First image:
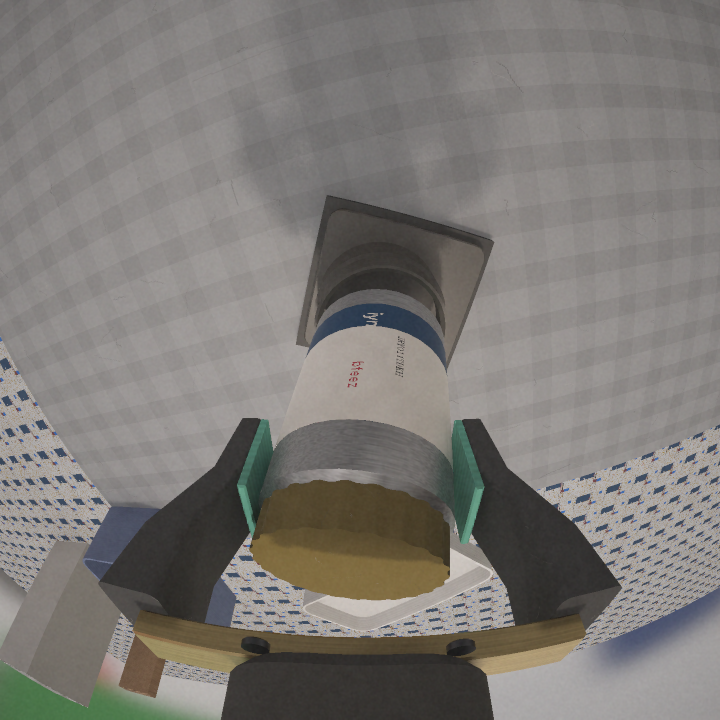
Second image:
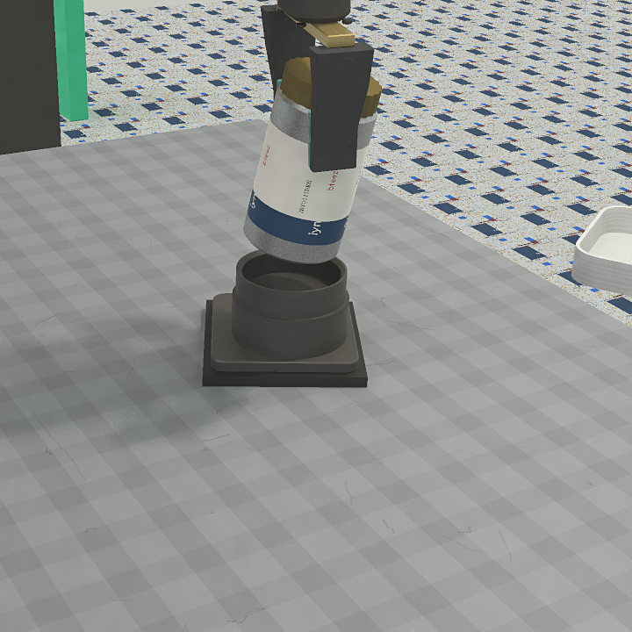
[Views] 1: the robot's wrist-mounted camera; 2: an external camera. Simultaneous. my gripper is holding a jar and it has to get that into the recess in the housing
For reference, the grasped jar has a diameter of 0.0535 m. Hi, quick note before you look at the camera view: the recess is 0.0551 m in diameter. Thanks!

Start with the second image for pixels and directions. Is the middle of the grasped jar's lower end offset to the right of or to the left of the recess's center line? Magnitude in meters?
Left, 0.001 m
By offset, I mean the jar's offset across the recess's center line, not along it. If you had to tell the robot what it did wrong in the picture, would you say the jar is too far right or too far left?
I'd say it's too far left.
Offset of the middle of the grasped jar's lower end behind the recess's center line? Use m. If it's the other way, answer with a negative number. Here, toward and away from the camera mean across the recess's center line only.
-0.002
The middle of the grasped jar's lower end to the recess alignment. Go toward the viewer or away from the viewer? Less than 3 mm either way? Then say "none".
none
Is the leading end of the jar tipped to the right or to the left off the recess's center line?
Left
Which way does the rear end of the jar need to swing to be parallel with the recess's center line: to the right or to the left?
Left
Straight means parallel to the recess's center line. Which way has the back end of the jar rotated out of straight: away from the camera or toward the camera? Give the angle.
Toward the camera, 3°
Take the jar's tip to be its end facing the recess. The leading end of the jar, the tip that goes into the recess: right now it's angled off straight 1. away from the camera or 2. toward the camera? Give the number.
1
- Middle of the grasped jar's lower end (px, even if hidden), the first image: (379, 343)
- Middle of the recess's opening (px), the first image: (381, 330)
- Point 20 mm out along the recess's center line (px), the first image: (383, 351)
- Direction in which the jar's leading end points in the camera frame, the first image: [0.12, -0.63, 0.77]
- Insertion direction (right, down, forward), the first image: [0.01, -0.48, 0.88]
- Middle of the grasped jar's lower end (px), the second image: (290, 241)
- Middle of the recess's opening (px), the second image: (291, 268)
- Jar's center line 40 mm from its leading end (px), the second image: (307, 175)
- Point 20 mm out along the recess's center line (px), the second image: (293, 234)
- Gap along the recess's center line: 0.017 m
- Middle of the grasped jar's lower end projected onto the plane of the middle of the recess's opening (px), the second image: (289, 269)
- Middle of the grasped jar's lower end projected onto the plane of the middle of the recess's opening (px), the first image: (378, 326)
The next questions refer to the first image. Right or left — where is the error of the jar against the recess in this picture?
Left
